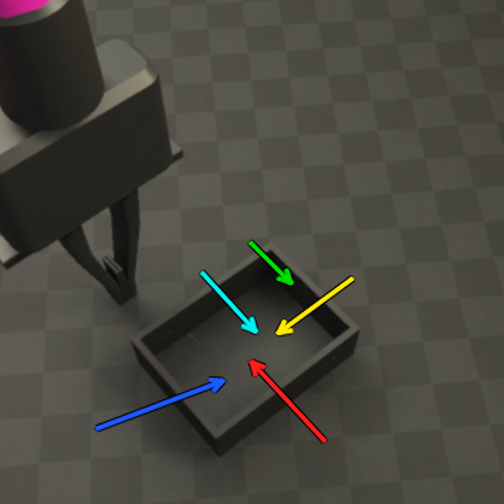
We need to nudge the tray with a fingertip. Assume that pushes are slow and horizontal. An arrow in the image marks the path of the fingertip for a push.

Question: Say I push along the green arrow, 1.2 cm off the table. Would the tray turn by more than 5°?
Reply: Yes.
